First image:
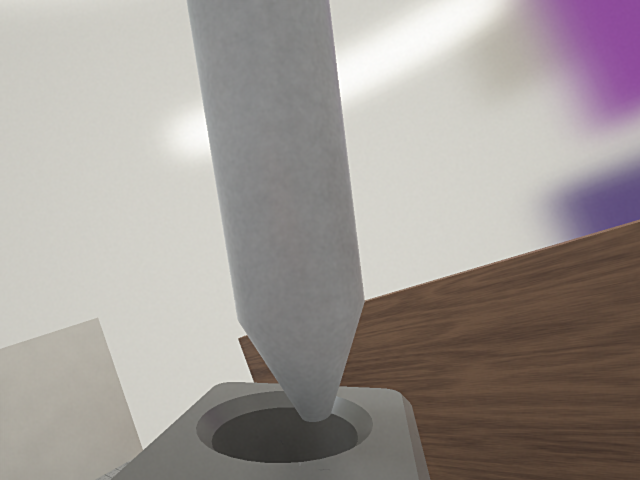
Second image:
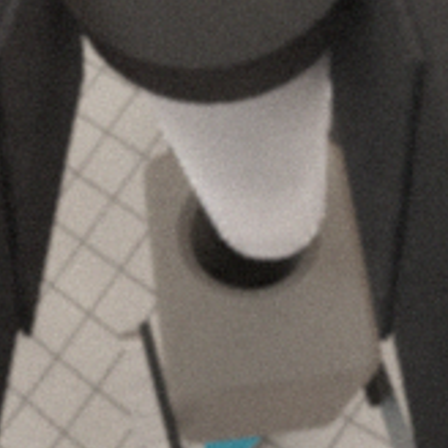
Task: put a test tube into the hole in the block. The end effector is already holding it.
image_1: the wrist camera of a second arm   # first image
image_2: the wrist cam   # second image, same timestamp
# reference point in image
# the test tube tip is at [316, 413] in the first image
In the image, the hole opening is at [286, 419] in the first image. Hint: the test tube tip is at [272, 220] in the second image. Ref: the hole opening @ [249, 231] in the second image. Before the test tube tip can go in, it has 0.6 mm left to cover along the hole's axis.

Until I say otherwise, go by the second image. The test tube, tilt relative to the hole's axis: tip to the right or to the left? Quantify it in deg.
right, 4.1 deg
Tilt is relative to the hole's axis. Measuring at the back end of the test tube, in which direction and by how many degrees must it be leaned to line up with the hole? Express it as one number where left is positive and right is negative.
-4.1°
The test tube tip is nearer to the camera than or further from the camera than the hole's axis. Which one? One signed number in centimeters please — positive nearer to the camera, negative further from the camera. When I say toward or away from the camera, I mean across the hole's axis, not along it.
-0.24
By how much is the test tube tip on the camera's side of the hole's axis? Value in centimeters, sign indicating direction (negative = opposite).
-0.24
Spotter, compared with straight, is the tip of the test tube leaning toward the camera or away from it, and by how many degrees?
Away from the camera, 10.5°
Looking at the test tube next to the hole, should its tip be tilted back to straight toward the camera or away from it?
Its tip should be tilted back toward the camera.
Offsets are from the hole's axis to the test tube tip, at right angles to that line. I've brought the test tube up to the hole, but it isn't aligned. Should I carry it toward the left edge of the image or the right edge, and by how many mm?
The left edge, 3.5 mm
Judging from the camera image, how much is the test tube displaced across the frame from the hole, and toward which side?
3.5 mm toward the right
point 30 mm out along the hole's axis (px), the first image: [287, 203]
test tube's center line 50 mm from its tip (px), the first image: [264, 41]
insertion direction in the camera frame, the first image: [-0.01, 1.00, -0.01]
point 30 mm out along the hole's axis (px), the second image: [257, 164]
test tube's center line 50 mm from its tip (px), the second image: [256, 153]
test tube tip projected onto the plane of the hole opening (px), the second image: [271, 221]
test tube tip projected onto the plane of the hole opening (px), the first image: [316, 417]
